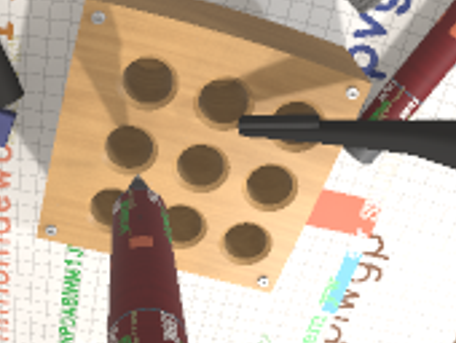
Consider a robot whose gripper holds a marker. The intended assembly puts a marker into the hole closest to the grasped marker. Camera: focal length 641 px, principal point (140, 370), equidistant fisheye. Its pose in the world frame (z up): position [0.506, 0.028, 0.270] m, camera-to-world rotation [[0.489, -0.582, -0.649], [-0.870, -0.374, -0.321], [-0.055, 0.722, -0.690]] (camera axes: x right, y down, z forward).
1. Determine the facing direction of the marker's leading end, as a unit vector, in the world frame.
[-0.21, -0.03, -0.98]
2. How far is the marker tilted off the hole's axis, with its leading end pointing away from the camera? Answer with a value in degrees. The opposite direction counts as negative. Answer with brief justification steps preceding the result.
Leading end at (137, 176)
50 mm back along its center line: (140, 230)
If it were straight, that would be at (127, 260)
The difference has a component of 29.1 px toward the camera
At about 2.85 px/mm, that's 29.1 / 2.85 = 10.2 mm
Its tail end leans asin(10.2 / 50) = 12° that way, so its leading end points away from the camera
Answer: 12
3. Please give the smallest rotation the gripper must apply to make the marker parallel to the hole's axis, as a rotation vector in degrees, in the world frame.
[2, -12, 0]
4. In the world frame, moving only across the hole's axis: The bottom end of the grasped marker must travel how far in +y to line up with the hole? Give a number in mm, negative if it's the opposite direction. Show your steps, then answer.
Move right ≈ -4.5 mm, along [0.37, -0.93, 0.00]
Move away from the camera ≈ -5.9 mm, along [-0.93, -0.37, 0.00]
y: -4.5 × -0.93 + -5.9 × -0.37 = 6.4 mm
Answer: 6.4
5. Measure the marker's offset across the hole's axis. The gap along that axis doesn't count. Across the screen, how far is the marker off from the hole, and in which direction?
4.5 mm to the right
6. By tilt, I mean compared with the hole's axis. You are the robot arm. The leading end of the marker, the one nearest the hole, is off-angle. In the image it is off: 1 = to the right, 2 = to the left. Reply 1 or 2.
2
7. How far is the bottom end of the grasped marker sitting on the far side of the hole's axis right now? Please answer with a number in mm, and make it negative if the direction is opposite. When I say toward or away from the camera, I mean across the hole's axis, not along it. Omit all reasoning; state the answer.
5.9
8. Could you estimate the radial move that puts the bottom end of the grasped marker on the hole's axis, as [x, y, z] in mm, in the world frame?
[3.8, 6.4, 0.0]
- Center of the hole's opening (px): (128, 149)
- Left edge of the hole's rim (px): (104, 146)
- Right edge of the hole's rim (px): (152, 153)
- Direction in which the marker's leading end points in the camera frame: [-0.02, -0.57, 0.82]
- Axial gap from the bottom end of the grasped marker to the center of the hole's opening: 8.4 mm
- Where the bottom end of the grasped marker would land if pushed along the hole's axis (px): (138, 165)
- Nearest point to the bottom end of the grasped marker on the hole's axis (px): (126, 160)
